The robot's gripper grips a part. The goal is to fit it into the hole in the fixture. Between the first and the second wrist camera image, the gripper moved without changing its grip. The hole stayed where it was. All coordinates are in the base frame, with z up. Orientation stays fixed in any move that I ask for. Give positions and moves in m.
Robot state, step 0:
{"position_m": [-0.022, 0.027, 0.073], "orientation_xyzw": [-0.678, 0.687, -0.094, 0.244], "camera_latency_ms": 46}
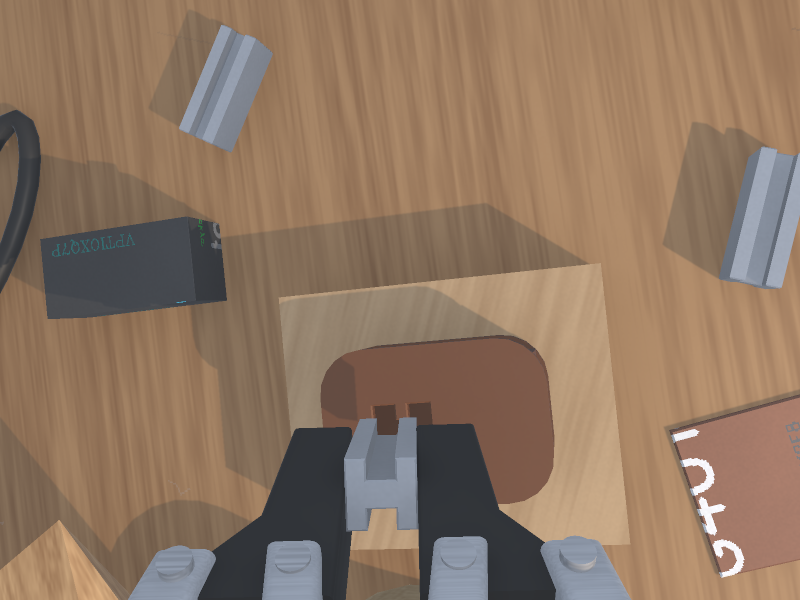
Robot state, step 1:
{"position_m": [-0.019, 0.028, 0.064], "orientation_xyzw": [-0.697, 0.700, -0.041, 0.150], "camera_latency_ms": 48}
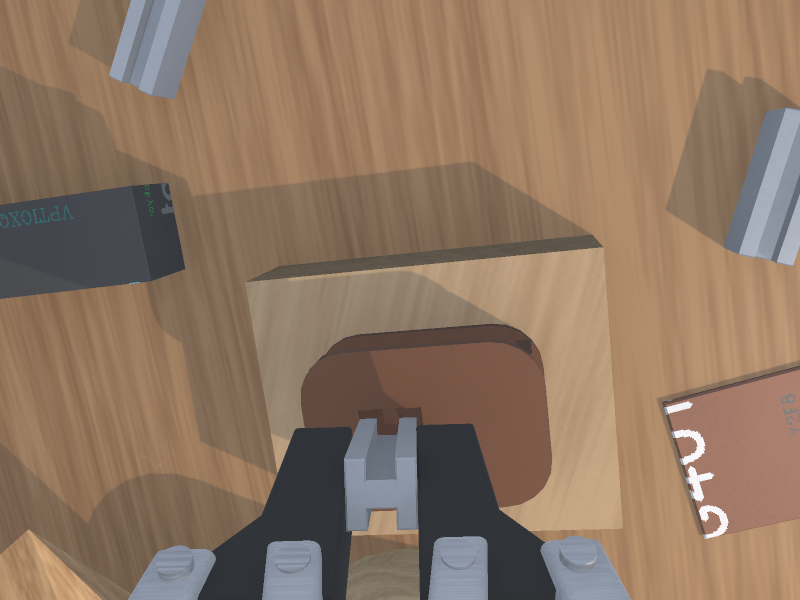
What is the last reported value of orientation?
[-0.697, 0.700, -0.041, 0.150]
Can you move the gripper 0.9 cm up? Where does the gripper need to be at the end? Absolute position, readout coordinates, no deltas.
[-0.019, 0.028, 0.073]
